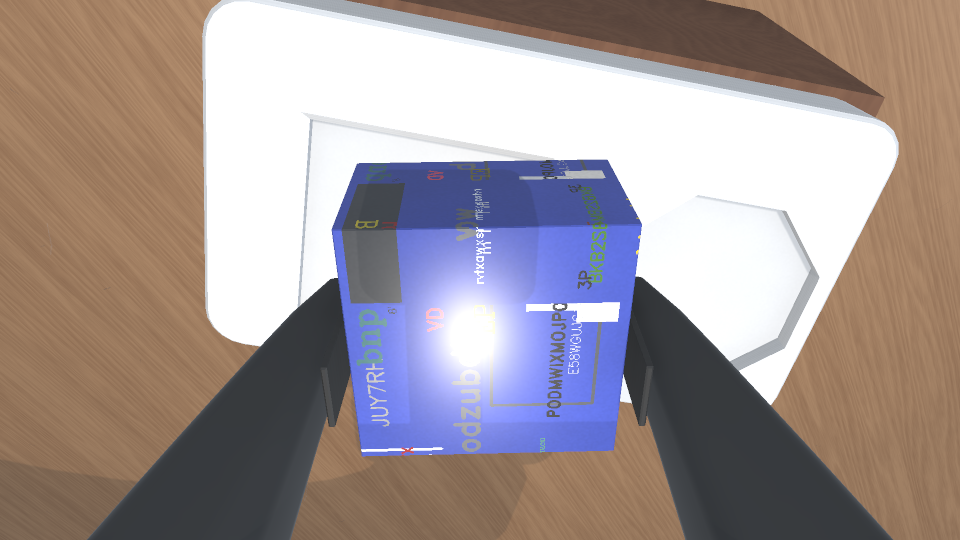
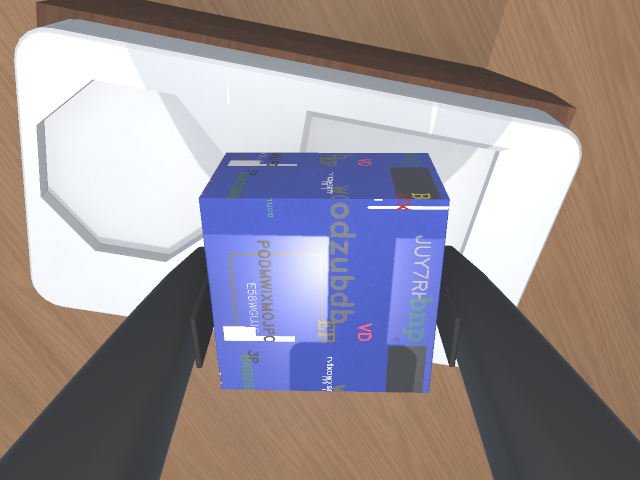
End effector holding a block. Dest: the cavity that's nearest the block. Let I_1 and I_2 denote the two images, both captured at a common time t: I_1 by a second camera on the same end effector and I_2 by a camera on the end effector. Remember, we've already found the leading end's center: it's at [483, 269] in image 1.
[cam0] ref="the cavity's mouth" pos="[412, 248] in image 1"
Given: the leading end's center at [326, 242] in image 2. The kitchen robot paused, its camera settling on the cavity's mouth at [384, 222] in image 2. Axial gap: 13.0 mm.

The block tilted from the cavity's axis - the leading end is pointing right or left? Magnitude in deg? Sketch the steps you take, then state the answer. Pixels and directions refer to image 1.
Leading end at [483, 269]
30 mm back along its center line: [487, 338]
If it were straight, that would be at [483, 335]
The difference has a component of 4.1 px right
At about 4.64 px/mm, that's 4.1 / 4.64 = 0.9 mm
Its rear end leans asin(0.9 / 30) = 2° that way, so its leading end points left
So: Left, 2 degrees

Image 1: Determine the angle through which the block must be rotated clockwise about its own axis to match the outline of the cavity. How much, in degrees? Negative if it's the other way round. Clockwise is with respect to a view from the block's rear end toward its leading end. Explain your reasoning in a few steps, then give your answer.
Across its leading end, its midline runs from [368, 271] to [597, 267]
Matched to the cavity, that would run from [368, 251] to [593, 286]
So it's rolled about 11° counterclockwise
So: 11

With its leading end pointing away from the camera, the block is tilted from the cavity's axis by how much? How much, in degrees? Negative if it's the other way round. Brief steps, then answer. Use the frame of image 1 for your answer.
Leading end at [483, 269]
30 mm back along its center line: [487, 338]
If it were straight, that would be at [483, 335]
The difference has a component of 2.4 px farther from the camera
At about 3.88 px/mm, that's 2.4 / 3.88 = 0.6 mm
Its rear end leans asin(0.6 / 30) = 1° that way, so its leading end points closer to the camera
So: -1

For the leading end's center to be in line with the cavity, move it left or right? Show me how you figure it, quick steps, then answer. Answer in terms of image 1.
Leading end at [483, 269], cavity at [412, 248]
Gap along the axis ≈ 13.0 mm
Pushed straight in, it lands at [483, 246]
Its miss has a component of 70.6 px right
Scale that way ≈ 3.68 px/mm
Offset = 70.6 / 3.68 = 19.2 mm
So: Left

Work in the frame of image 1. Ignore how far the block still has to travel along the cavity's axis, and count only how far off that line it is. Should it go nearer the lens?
No

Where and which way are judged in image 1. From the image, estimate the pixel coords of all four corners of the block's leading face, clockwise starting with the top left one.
[357, 162], [607, 158], [589, 358], [378, 362]

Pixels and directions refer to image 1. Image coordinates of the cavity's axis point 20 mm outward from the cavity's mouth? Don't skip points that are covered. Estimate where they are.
[404, 284]

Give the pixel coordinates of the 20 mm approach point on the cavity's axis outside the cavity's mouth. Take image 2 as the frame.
[391, 251]

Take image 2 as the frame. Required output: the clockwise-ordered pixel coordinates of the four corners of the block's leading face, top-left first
[226, 152], [428, 152], [413, 320], [241, 317]

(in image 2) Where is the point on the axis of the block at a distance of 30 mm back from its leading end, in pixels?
[324, 294]

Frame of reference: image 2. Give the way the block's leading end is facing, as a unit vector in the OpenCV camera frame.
[0.03, -0.45, 0.89]

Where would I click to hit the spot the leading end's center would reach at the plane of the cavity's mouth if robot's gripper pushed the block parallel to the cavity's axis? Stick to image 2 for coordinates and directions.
[326, 223]
